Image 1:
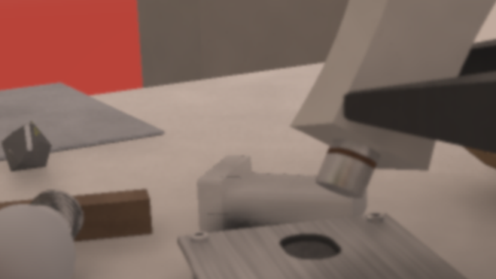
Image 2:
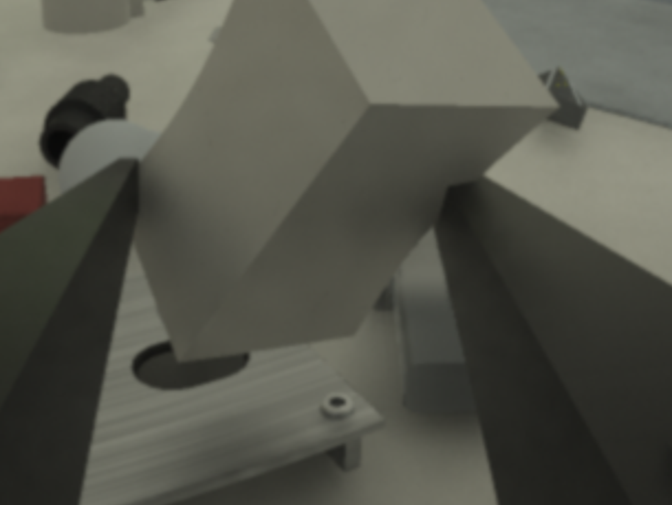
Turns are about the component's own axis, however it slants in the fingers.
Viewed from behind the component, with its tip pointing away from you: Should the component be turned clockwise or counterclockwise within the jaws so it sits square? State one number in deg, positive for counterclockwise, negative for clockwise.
-25
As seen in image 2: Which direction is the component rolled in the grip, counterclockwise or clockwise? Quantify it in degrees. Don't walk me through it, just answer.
25 deg counterclockwise
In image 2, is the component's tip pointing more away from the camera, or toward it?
away
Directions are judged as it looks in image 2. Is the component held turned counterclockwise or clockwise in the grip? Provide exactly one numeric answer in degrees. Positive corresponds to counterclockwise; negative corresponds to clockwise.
25
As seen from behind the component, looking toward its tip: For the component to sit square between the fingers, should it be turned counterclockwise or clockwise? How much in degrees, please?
25 deg clockwise
